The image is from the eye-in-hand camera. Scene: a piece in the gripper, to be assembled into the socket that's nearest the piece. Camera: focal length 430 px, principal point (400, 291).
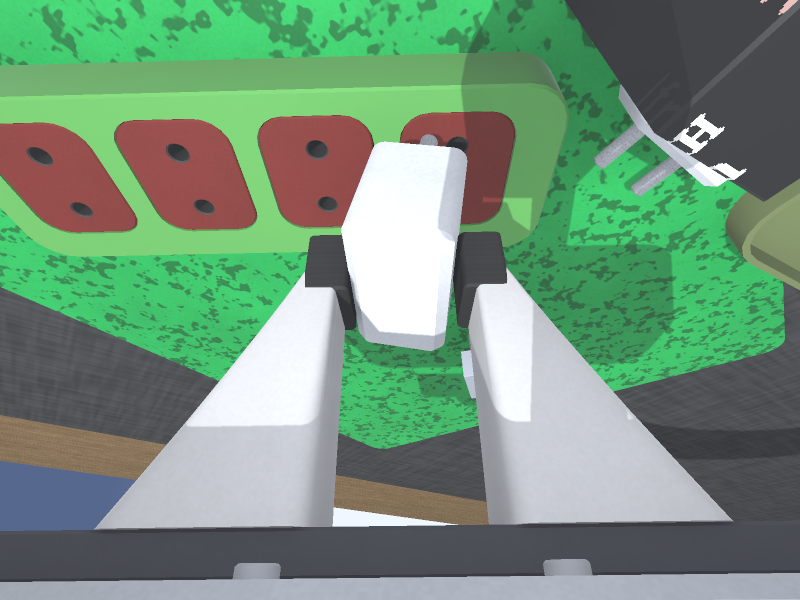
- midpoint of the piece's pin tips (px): (428, 172)
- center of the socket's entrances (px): (454, 175)
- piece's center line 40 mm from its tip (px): (401, 285)
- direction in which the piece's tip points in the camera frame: [0.18, -0.77, 0.61]
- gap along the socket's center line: 6.2 mm
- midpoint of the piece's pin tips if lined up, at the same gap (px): (456, 189)
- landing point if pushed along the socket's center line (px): (427, 159)

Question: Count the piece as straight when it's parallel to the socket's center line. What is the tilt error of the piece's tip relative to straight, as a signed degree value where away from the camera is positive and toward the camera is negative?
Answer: +2°

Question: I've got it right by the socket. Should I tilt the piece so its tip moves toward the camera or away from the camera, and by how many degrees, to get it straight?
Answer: Tip toward the camera, 2°

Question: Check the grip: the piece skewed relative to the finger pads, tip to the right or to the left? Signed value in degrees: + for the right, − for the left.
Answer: +11

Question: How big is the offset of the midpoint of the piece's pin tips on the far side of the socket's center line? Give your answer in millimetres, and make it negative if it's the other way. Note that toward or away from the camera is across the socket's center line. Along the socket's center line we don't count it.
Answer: -6.9

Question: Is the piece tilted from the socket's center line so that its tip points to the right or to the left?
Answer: right

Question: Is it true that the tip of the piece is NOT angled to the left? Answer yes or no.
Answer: yes

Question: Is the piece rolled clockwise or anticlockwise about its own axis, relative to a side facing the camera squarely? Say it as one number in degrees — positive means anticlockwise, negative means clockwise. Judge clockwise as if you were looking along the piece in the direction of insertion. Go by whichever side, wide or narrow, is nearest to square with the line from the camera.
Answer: +10
